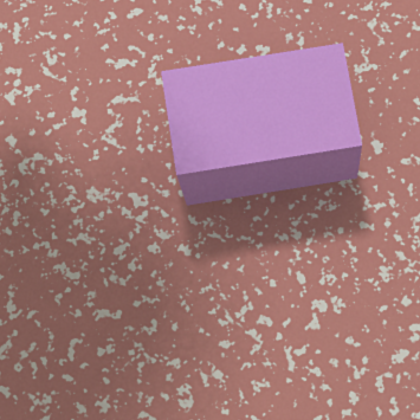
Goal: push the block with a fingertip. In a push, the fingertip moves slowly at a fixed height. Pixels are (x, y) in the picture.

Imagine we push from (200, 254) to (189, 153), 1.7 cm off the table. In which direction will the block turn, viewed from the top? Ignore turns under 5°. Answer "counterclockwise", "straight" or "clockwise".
clockwise

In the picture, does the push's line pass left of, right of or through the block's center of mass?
Left of it

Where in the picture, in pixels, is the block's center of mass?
(262, 126)
